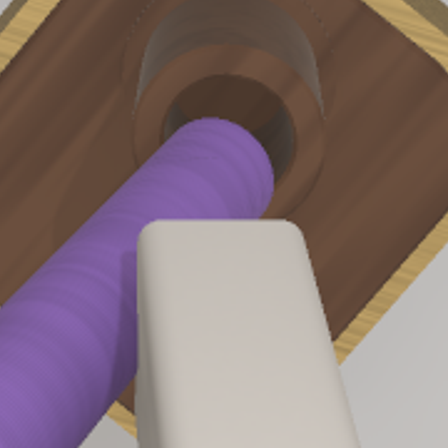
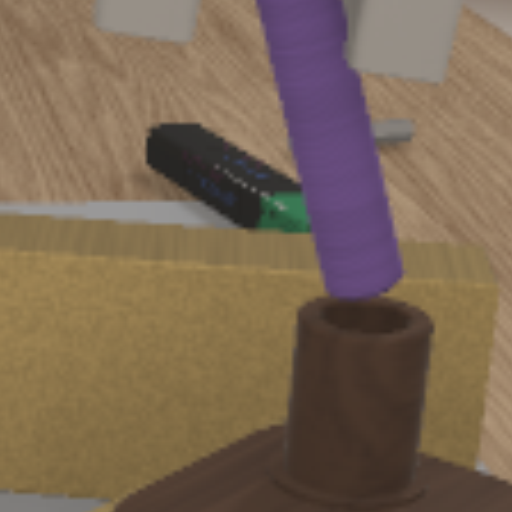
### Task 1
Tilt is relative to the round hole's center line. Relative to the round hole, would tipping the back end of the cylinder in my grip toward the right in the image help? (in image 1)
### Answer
Yes

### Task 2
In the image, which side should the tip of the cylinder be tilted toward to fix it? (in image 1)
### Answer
Left

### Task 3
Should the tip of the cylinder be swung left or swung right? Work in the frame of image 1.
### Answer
It should be swung left.

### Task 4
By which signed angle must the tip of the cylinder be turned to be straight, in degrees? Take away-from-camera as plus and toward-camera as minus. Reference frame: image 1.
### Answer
+4°

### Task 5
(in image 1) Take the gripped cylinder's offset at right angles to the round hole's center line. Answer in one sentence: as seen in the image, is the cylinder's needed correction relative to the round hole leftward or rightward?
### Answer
Its needed correction is rightward.

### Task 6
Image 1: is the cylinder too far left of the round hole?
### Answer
yes

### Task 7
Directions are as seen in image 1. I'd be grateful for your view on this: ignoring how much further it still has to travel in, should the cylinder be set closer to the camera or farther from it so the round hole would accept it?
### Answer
closer
